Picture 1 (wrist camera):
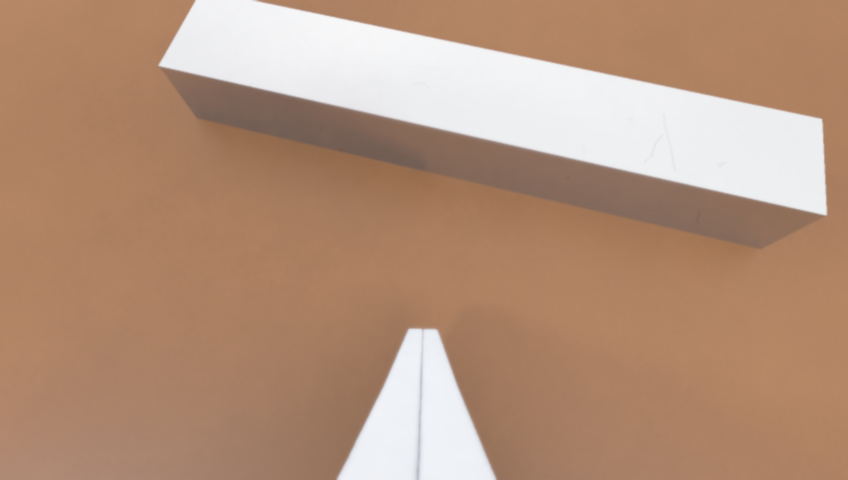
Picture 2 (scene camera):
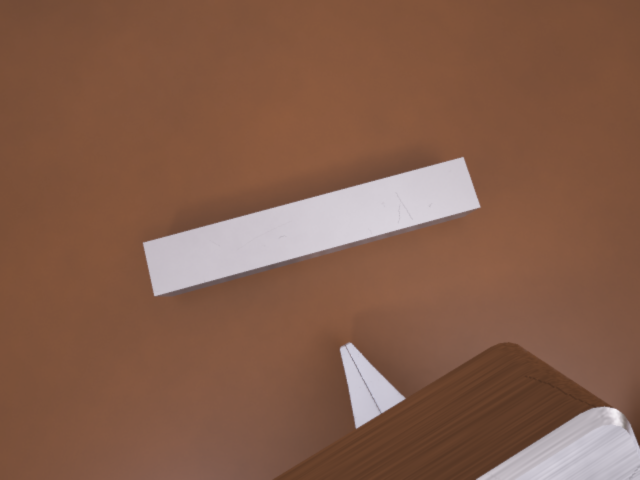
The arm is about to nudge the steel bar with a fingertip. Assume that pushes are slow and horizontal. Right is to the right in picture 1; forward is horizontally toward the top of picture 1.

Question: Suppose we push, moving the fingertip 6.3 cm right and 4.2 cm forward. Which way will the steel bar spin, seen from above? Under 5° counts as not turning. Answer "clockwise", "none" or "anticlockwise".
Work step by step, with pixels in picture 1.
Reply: The push goes from (422, 352) to (694, 167).
In picture 1, it goes mostly right.
The center of mass is at (479, 118). Projected to the push's height, it's at (478, 123).
The push's line passes below the center of mass.
Pushing right, below the center of mass, turns it counterclockwise.
Answer: anticlockwise
